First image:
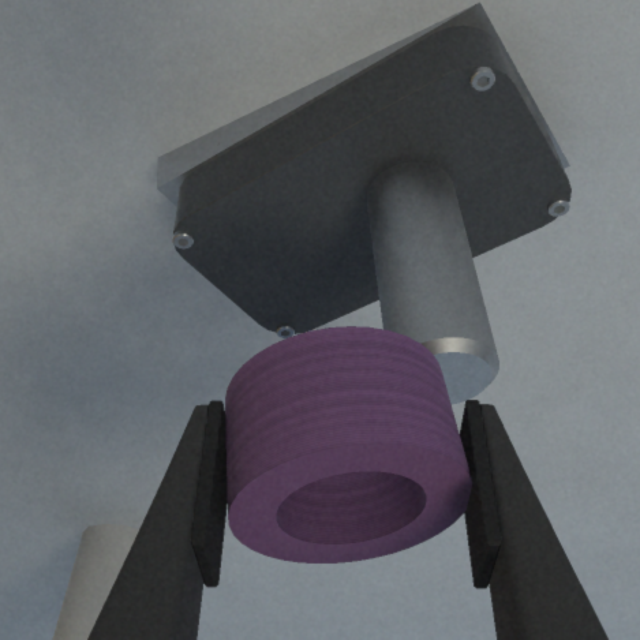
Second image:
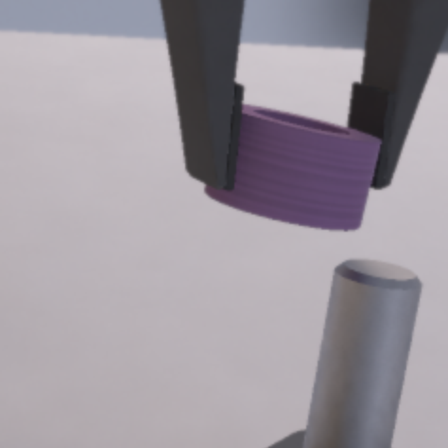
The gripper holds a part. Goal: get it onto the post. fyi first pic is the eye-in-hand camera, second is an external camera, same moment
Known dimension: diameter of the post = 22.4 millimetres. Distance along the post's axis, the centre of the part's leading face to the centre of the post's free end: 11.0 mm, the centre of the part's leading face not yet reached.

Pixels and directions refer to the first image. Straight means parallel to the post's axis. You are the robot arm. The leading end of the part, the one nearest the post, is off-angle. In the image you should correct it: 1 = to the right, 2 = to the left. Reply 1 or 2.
1

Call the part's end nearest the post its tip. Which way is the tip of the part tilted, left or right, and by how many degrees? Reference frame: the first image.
Left, 3.9 degrees

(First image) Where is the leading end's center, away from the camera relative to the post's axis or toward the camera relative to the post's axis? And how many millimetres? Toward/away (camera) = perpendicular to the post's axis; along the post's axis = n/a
15.5 mm toward

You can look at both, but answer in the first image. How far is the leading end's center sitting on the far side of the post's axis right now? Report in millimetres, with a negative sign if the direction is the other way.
-15.5

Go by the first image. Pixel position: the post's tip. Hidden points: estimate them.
(445, 380)

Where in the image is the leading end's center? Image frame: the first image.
(334, 395)

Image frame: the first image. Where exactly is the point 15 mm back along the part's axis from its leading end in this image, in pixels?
(346, 471)

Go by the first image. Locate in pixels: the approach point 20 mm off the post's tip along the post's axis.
(463, 471)

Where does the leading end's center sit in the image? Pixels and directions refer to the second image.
(282, 209)

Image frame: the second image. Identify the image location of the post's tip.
(379, 269)

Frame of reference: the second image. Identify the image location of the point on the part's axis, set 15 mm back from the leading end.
(296, 149)

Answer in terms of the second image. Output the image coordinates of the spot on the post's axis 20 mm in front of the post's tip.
(394, 190)

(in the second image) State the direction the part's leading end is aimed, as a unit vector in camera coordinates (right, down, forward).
[-0.23, 0.95, 0.20]

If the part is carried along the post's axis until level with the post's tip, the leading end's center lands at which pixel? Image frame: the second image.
(275, 252)

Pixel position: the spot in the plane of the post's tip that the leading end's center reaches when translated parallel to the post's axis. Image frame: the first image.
(331, 345)

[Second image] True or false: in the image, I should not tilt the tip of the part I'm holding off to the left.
True

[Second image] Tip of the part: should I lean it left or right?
Right.
